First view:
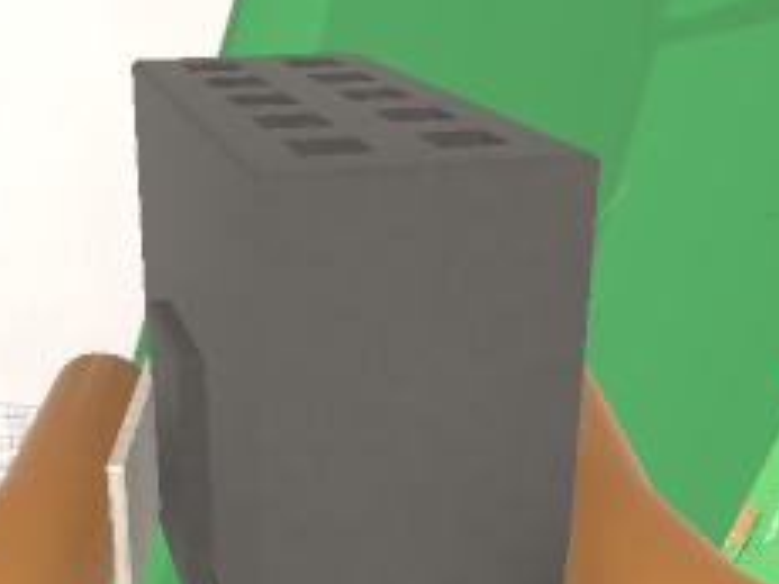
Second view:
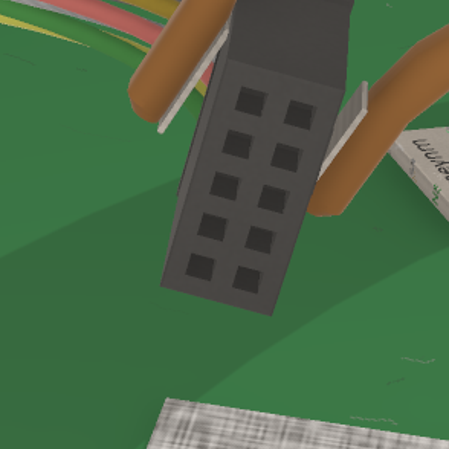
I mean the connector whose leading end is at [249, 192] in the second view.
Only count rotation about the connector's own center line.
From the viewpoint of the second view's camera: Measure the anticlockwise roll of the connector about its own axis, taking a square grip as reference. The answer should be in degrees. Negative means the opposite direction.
+16
